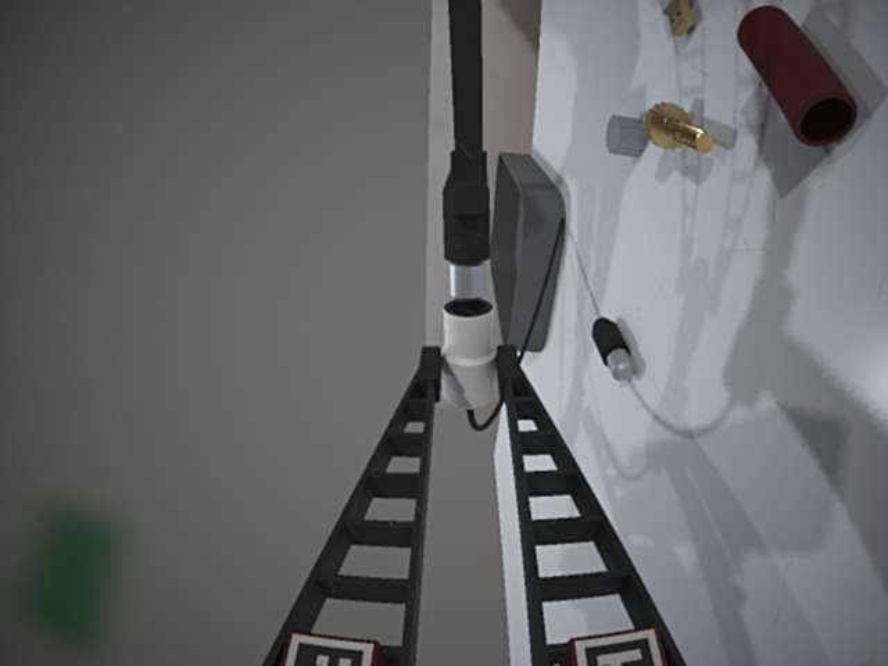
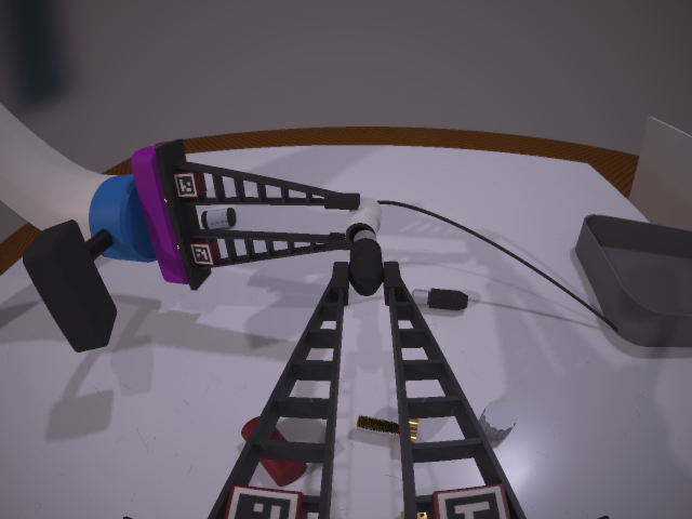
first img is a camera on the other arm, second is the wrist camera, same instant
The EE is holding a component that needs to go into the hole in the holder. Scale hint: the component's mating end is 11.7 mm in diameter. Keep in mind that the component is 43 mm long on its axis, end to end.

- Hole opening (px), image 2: [360, 236]
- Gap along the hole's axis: 2.0 mm
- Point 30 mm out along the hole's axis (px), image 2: [354, 267]
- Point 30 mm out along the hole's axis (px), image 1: [466, 218]
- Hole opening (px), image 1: [468, 307]
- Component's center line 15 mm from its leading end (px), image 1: [467, 254]
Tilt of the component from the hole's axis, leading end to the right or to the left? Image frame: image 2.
Left
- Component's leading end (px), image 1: [467, 298]
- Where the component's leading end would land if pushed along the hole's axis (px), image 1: [467, 303]
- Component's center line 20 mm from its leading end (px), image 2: [365, 258]
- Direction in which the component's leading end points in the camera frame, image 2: [0.04, -0.52, 0.86]
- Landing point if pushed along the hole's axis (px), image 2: [365, 236]
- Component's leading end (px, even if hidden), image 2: [365, 238]
